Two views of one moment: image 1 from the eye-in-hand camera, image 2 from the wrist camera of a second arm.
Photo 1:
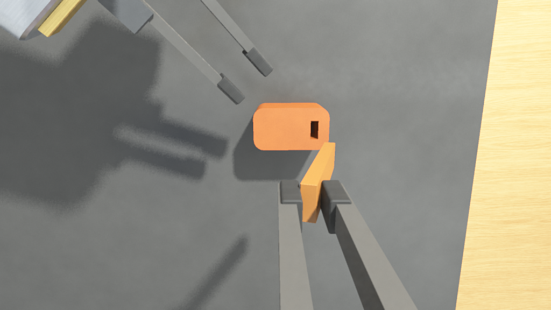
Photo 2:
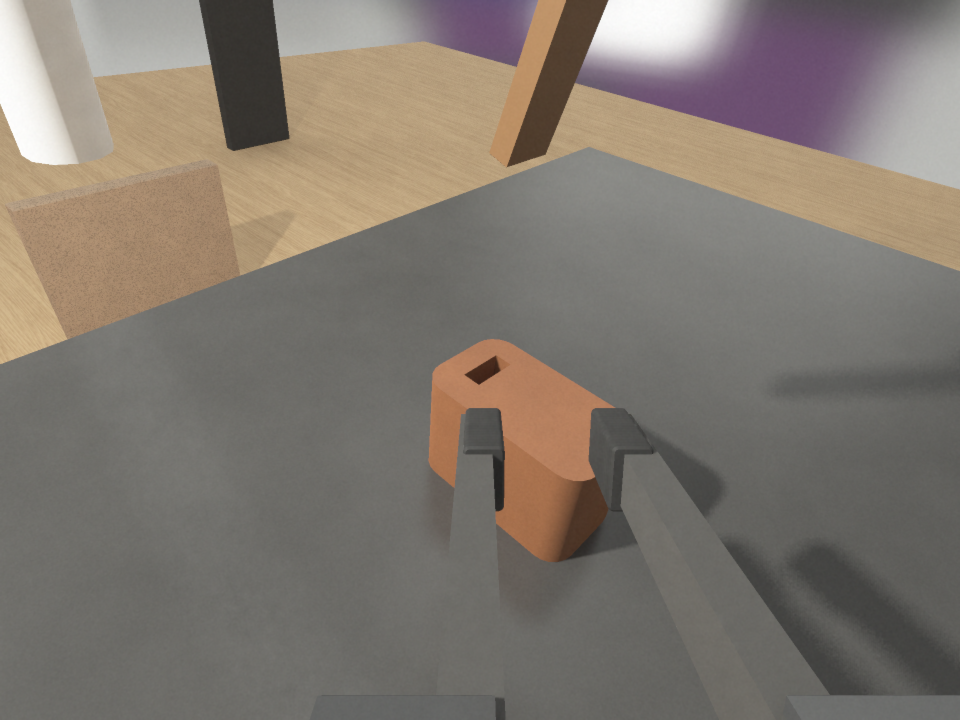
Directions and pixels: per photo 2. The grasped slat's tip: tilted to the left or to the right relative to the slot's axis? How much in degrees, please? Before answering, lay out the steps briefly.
Tip at (517, 154)
30 mm back along its center line: (557, 45)
If it were straight, that would be at (533, 32)
The difference has a component of 25.4 px to the right
At about 4.09 px/mm, that's 25.4 / 4.09 = 6.2 mm
Its tail end leans asin(6.2 / 30) = 12° that way, so its tip points to the left
=> Left, 12°
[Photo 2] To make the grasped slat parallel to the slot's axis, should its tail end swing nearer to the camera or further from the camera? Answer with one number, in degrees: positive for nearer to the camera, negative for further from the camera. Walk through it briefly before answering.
If it were straight, the grasped slat would be seen about 72° from end-on
It's seen about 62° from end-on
Its tail end leans 72 - 62 = 10° nearer to the camera, so its tip points further from the camera
=> -10
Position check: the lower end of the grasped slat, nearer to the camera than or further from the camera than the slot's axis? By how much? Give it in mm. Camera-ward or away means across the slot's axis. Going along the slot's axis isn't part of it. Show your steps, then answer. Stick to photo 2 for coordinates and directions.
Photo 2: tip at (517, 154), slot at (487, 369)
Photo 1: tip at (329, 154), slot at (314, 130)
Let g be the gap along the axis, d the offset away from photo 2's camera, and s the offset to the right in photo 2
s ≈ 0.9 mm
In photo 2 it looks 61.1 mm out along the axis: 0.77 g + 0.64 d = 61.1
In photo 1 it looks 19.3 mm out along the axis: 0.23 g + 0.97 d + 0.06 s = 19.3
Solving: g = 78.3 mm, d = 1.3 mm
=> Further, 1.3 mm
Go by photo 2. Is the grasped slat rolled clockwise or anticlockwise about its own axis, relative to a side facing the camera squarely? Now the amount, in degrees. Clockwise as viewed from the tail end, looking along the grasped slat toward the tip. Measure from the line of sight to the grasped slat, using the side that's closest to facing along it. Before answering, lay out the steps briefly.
Across its tip, its midline runs from (509, 147) to (526, 161)
Square to the camera, that would run from (506, 149) to (529, 158)
So it's rolled about 33° clockwise
=> Clockwise, 33°
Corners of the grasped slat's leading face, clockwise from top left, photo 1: (324, 142), (335, 142), (333, 167), (323, 166)
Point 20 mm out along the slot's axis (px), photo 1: (317, 134)
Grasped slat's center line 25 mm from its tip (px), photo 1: (324, 165)
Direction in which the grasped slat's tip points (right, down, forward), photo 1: [0.28, -0.25, 0.93]
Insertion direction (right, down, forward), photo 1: [0.00, -0.27, 0.96]
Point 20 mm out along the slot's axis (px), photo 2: (493, 325)
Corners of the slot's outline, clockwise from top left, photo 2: (464, 374), (496, 355), (510, 364), (478, 385)
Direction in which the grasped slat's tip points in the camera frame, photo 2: [-0.27, 0.61, 0.75]
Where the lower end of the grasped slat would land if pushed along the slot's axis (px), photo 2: (490, 367)
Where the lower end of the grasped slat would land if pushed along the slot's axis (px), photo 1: (314, 131)
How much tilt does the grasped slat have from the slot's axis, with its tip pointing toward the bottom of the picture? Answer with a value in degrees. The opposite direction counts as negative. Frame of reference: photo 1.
+1
